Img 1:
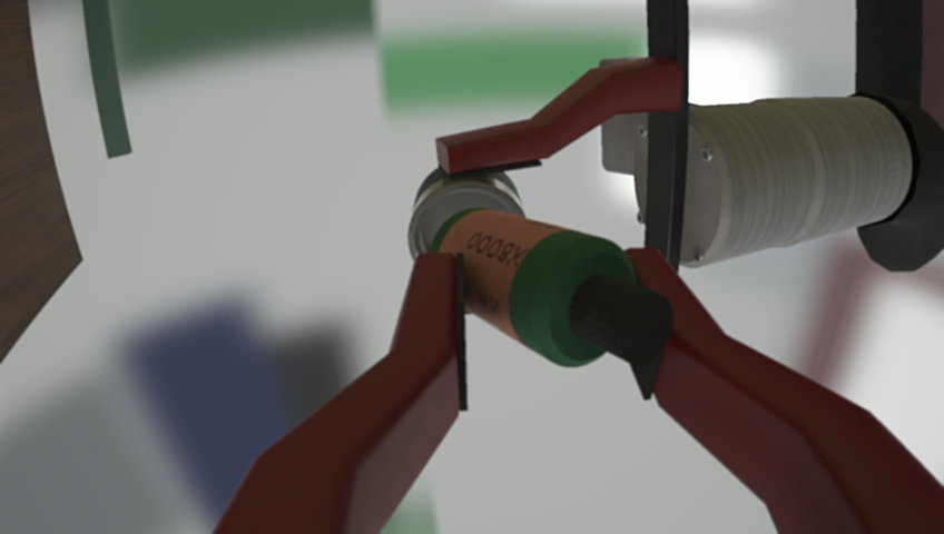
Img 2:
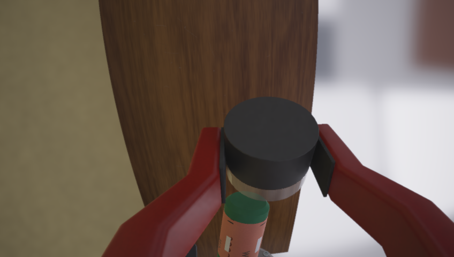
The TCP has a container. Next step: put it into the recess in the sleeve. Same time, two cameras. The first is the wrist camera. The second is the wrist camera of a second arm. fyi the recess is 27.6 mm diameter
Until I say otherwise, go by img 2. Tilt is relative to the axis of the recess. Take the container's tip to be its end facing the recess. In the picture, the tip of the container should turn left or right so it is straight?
left

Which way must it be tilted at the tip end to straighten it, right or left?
left

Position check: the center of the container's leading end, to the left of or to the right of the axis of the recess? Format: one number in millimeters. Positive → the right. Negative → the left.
-7.0

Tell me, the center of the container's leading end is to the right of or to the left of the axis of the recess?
left

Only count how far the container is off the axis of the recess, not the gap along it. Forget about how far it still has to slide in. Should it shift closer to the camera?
No

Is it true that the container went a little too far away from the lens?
No

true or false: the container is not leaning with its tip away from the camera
false
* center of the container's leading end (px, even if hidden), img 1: [470, 255]
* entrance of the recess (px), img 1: [468, 240]
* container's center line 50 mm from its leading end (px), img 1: [623, 319]
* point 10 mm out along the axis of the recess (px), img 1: [469, 255]
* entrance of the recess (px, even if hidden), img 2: [266, 167]
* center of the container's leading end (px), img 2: [248, 200]
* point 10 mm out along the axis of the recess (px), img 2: [264, 181]
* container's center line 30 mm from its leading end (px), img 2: [239, 245]
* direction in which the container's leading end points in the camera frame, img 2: [0.12, -0.96, -0.25]
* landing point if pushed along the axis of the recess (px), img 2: [249, 169]
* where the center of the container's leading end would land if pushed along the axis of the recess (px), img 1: [468, 216]

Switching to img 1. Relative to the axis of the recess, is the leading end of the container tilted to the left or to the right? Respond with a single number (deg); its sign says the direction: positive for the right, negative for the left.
-26.9

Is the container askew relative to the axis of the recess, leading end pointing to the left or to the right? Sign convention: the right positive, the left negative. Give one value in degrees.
-26.9

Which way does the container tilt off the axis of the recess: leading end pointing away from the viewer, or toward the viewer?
away

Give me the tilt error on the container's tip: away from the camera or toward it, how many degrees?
Away from the camera, 11.6°
